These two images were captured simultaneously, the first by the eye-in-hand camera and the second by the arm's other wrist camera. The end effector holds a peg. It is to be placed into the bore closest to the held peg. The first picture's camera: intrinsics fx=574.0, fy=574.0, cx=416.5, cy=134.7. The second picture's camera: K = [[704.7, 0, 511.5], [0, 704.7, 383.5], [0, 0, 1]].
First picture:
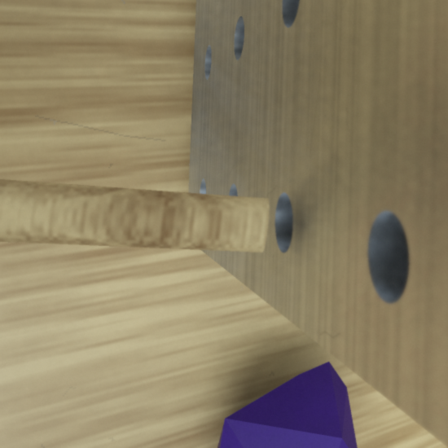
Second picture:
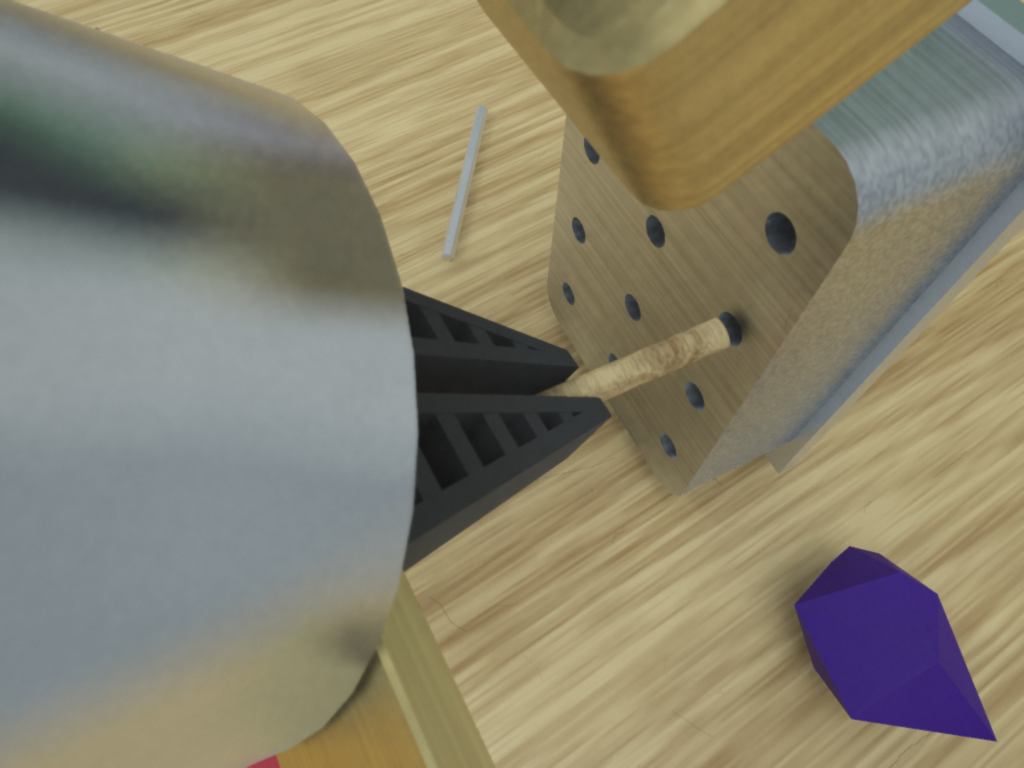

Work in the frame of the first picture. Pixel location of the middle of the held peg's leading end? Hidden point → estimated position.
[264, 225]

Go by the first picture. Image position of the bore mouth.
[283, 222]

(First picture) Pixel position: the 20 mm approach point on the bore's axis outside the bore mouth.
[68, 229]

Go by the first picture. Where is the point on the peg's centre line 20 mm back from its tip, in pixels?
[47, 212]

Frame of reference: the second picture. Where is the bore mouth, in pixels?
[730, 329]

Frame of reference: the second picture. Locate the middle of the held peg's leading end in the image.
[721, 332]

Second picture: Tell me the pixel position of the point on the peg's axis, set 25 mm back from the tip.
[590, 388]

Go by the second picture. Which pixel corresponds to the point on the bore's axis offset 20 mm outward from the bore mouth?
[632, 371]

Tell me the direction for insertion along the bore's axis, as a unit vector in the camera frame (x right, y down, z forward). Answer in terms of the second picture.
[0.90, -0.37, 0.24]

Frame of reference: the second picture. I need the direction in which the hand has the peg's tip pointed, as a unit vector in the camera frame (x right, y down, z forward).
[0.92, -0.39, 0.06]

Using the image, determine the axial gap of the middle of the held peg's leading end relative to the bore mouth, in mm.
2 mm

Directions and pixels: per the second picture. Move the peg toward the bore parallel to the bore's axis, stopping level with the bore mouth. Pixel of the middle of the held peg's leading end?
[731, 328]

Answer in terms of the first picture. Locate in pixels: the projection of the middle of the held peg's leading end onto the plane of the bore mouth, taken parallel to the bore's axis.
[284, 224]

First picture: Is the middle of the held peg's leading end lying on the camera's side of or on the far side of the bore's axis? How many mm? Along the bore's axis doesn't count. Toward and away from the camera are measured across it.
0 mm

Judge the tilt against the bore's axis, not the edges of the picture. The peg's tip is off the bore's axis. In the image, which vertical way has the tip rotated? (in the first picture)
Down

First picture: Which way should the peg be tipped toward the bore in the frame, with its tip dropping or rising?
rising

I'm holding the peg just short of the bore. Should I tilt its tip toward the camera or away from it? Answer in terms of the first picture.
Away from the camera.

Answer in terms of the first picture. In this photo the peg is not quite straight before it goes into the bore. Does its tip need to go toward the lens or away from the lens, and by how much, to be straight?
Away from the lens, 9°
